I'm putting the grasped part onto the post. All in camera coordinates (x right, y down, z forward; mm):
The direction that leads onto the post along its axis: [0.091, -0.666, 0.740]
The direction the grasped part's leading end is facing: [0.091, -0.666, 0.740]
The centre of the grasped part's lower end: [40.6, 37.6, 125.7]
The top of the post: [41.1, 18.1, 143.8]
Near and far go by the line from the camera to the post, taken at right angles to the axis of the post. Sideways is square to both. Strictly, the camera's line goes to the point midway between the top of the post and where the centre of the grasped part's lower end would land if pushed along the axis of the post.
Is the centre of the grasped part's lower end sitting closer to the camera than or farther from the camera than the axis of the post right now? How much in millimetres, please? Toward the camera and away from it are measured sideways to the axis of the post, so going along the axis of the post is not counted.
Farther, 2.9 mm

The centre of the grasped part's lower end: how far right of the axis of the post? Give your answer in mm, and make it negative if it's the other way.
1.2

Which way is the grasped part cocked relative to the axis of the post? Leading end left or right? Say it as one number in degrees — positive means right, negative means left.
0
